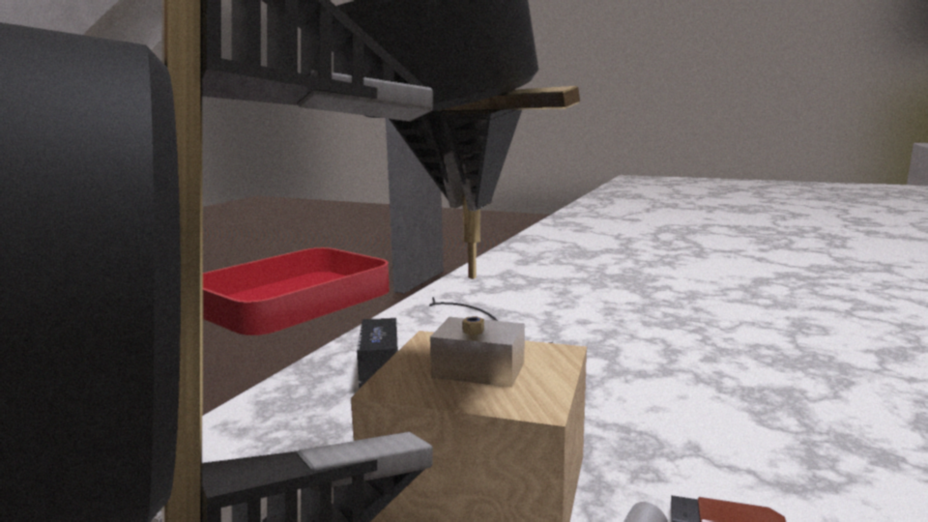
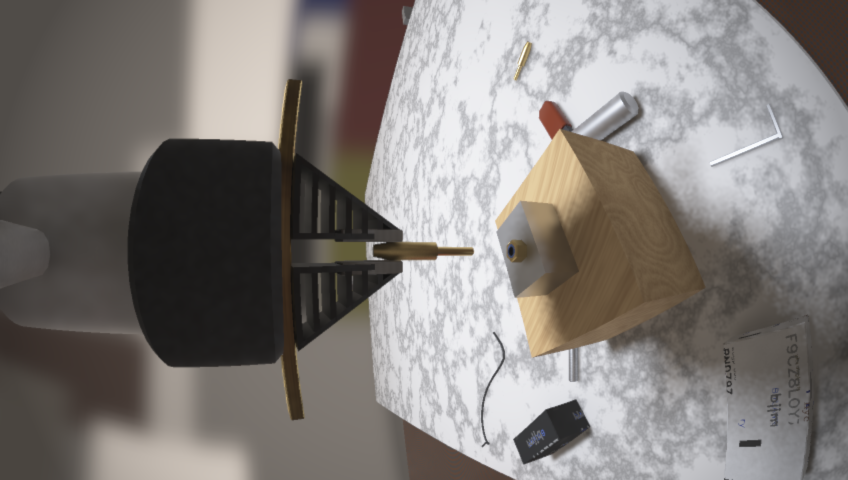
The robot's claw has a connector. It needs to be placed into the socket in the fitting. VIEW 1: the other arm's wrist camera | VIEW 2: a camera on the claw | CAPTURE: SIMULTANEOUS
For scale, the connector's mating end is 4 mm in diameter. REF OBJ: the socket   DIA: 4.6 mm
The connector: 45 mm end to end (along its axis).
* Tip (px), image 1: (472, 278)
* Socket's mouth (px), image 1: (473, 319)
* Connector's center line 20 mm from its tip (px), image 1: (471, 236)
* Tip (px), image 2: (473, 251)
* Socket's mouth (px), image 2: (511, 251)
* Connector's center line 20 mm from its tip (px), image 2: (430, 251)
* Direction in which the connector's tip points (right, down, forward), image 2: [0.96, 0.02, 0.29]
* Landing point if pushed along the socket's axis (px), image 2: (511, 251)
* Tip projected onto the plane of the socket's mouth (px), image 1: (472, 319)

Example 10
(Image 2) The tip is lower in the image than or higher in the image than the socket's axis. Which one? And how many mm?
0.1 mm lower

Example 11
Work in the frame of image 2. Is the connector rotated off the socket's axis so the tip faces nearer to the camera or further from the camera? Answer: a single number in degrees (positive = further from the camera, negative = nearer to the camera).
0
